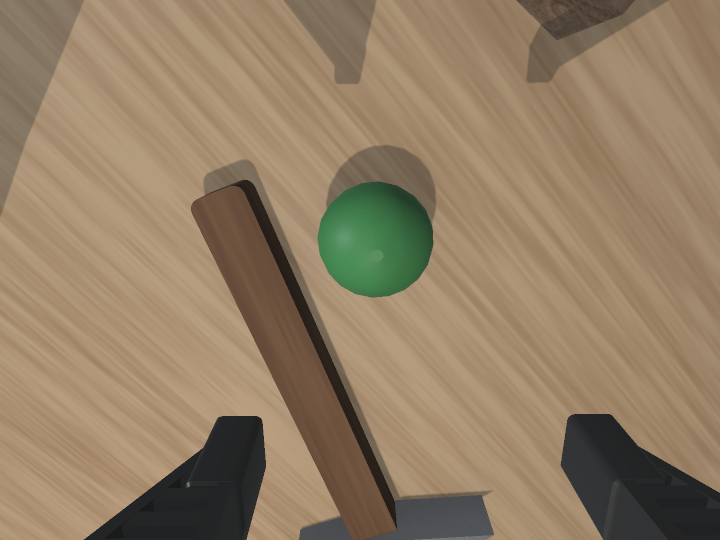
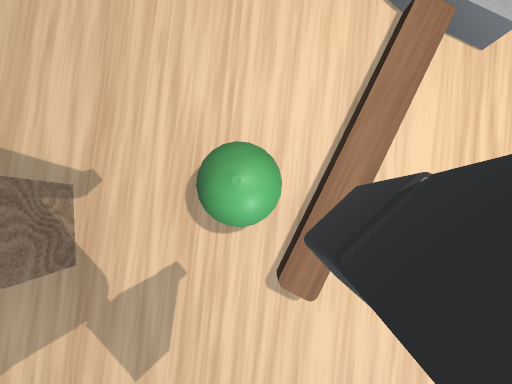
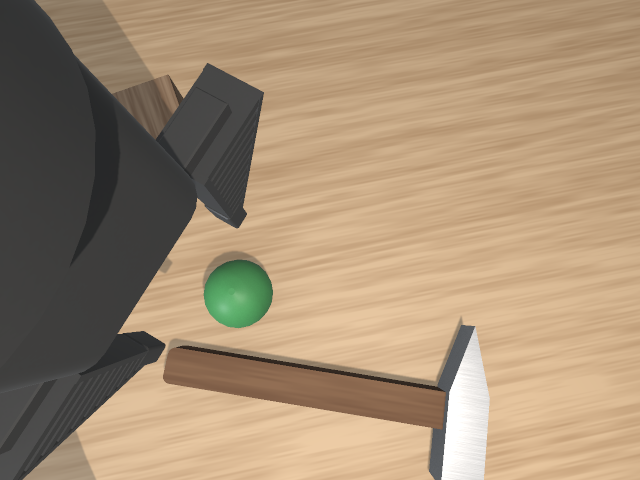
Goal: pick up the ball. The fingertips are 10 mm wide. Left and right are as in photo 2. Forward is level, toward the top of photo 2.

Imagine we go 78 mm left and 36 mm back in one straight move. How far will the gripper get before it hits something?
All the way
